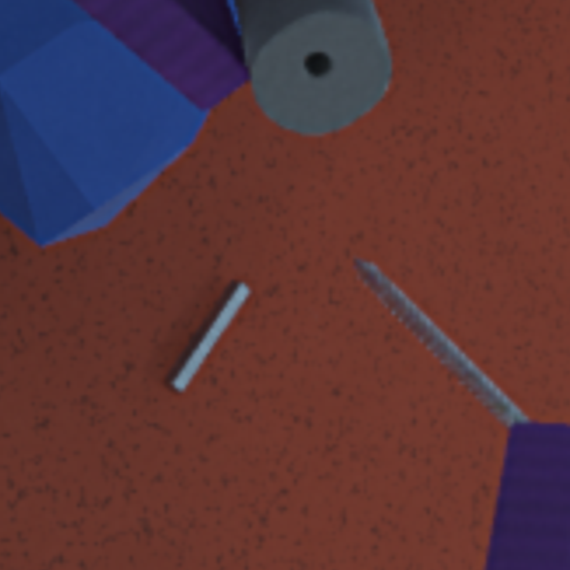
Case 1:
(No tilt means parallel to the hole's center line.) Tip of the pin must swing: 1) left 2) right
2
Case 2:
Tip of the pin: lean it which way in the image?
Right
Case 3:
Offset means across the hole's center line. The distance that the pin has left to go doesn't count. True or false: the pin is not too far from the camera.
False
